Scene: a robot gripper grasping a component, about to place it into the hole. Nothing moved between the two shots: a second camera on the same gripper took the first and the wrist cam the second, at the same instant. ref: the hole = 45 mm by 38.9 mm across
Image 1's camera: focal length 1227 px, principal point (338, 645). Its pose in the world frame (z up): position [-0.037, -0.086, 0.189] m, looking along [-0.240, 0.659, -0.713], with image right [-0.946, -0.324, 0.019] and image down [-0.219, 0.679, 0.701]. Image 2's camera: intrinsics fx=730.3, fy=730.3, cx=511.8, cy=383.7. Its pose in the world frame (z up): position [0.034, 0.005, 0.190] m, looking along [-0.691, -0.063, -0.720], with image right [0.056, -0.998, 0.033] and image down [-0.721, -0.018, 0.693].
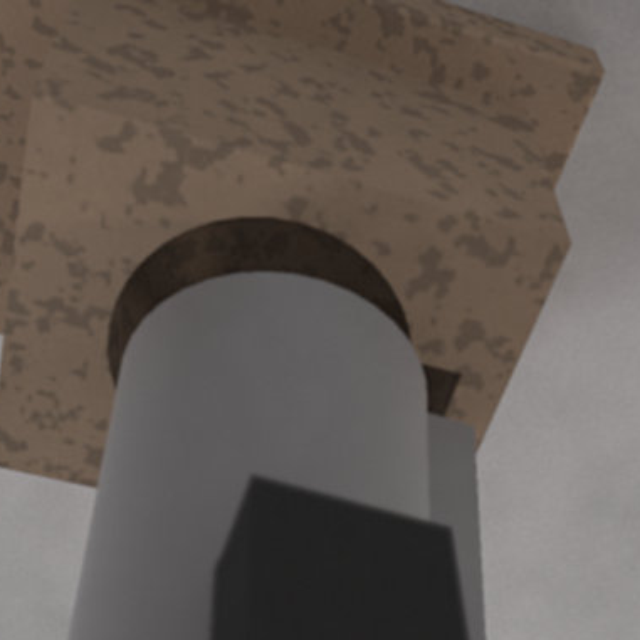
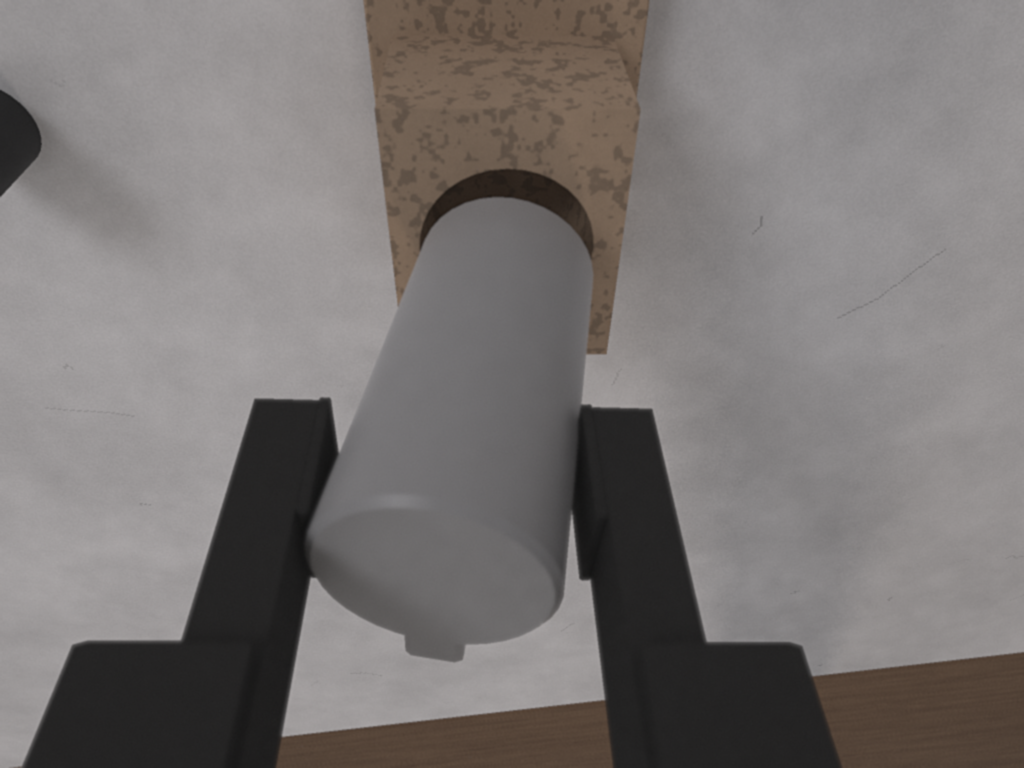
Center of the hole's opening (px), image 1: (260, 361)
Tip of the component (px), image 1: (274, 393)
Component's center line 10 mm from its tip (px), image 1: (269, 450)
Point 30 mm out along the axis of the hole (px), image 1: (253, 507)
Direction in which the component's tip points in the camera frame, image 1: [0.03, -0.81, 0.59]
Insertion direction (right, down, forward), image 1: [-0.02, -0.70, 0.71]
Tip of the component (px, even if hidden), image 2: (506, 272)
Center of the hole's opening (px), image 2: (506, 249)
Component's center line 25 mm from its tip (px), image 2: (488, 346)
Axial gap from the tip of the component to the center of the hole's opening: 0.0062 m
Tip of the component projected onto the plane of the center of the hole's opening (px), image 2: (506, 256)
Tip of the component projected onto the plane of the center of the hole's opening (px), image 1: (275, 366)
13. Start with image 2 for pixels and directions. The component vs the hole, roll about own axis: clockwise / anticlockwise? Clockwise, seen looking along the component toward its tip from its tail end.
Clockwise
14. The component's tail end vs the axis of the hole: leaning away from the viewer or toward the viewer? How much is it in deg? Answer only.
0 deg
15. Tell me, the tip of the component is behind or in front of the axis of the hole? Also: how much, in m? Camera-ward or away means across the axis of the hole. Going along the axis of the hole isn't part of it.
0.0020 m behind
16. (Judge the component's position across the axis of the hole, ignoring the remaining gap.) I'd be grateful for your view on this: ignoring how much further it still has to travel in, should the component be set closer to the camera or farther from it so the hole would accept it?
closer
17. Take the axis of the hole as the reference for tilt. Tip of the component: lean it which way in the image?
Left
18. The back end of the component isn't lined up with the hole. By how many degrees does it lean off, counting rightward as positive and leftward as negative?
-10°
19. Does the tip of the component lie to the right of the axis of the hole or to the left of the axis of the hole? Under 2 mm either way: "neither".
neither
